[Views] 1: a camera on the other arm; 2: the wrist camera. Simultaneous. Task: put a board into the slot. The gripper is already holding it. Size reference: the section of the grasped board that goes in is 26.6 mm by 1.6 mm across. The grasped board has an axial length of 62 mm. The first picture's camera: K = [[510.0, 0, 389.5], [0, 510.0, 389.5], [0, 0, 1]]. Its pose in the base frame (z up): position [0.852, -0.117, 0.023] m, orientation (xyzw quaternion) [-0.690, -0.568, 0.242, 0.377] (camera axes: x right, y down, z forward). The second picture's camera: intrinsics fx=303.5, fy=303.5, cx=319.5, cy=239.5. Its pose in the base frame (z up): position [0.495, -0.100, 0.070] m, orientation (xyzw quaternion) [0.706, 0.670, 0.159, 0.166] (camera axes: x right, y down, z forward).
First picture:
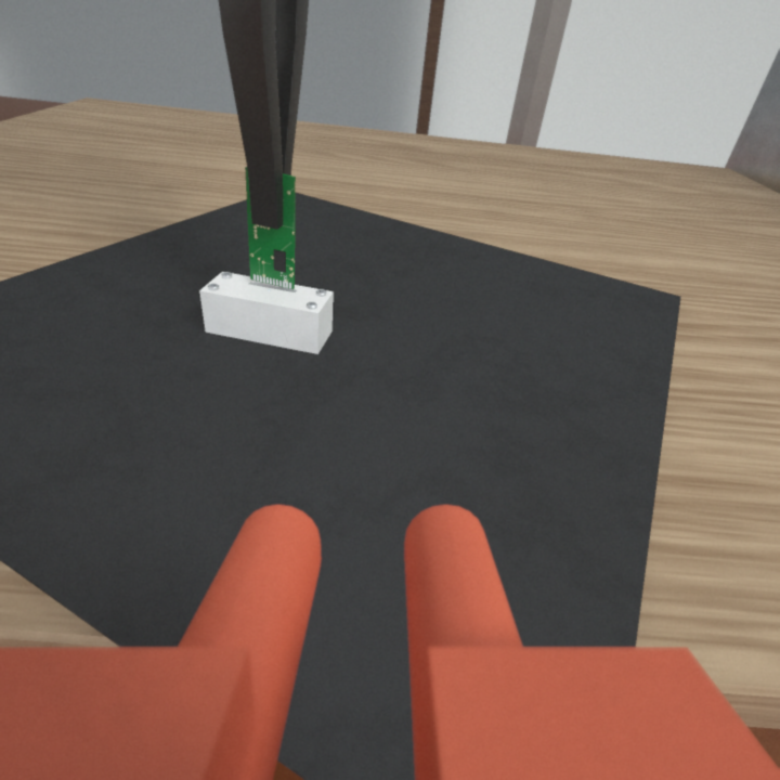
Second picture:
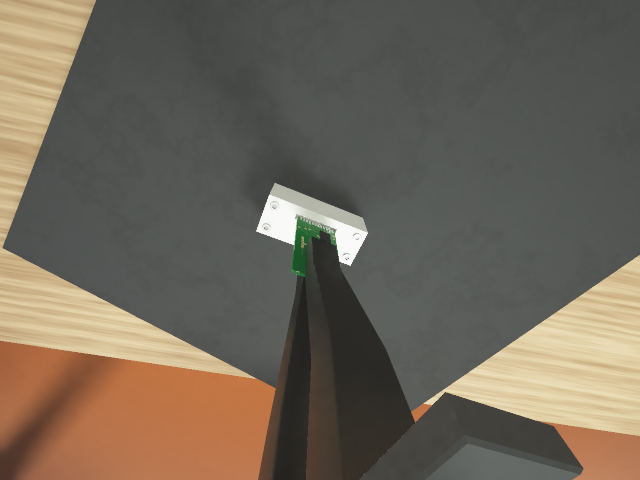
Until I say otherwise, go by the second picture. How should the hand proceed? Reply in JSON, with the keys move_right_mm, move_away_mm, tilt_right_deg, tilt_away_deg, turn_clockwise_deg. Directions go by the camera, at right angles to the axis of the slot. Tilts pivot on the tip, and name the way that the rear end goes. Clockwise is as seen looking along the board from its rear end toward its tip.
{"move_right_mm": 0.0, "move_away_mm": 0.3, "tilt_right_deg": -1, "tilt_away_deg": -1, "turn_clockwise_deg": -2}
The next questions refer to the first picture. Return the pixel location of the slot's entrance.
[272, 286]
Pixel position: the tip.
[272, 284]
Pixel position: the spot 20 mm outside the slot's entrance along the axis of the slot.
[270, 253]
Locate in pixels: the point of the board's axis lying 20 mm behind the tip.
[271, 251]
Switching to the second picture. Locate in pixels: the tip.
[315, 224]
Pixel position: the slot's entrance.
[315, 224]
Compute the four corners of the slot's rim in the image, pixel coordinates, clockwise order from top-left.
[296, 213], [337, 229], [334, 234], [294, 218]
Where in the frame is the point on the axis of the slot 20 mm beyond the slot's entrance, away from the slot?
[315, 237]
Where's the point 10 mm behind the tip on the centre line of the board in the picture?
[316, 231]
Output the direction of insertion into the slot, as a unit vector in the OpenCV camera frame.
[0.00, -0.45, 0.89]
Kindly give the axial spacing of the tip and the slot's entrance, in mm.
1.5
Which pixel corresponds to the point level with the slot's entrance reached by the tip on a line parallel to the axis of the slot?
[316, 223]
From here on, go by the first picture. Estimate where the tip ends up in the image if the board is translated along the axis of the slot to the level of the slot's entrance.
[272, 286]
